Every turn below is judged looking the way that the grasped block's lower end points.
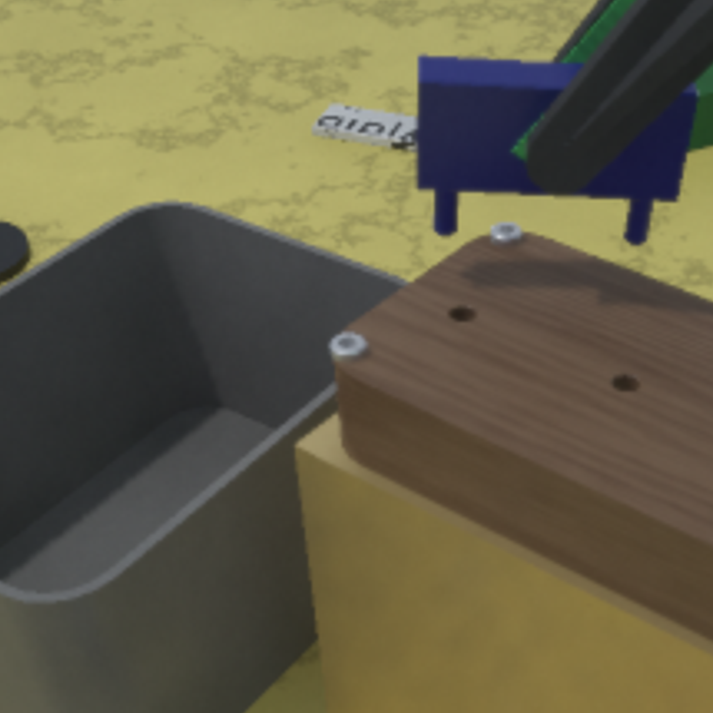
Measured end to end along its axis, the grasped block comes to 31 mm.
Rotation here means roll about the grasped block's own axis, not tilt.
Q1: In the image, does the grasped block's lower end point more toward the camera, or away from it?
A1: Away

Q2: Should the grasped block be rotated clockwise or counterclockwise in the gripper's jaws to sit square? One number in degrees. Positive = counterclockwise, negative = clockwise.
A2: -2.9
